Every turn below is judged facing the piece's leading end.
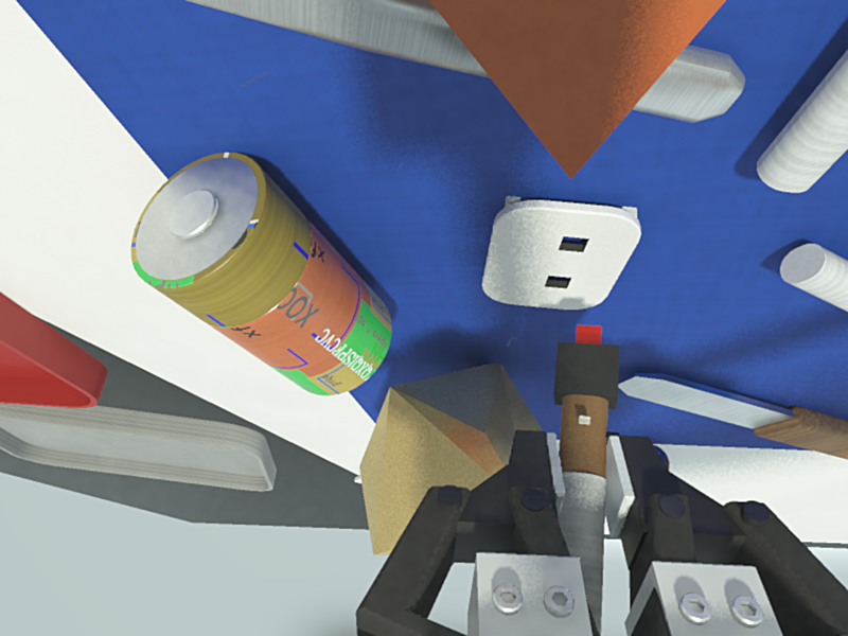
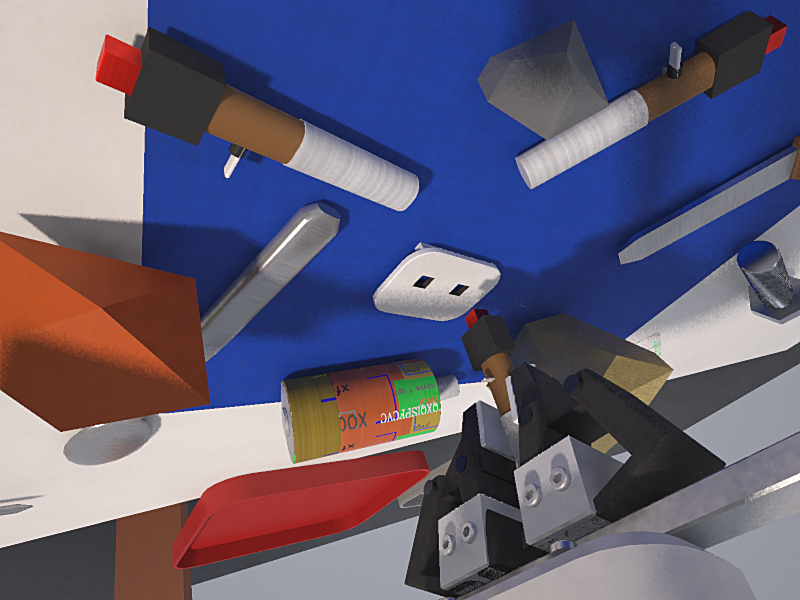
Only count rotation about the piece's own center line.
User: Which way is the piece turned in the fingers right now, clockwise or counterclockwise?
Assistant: clockwise
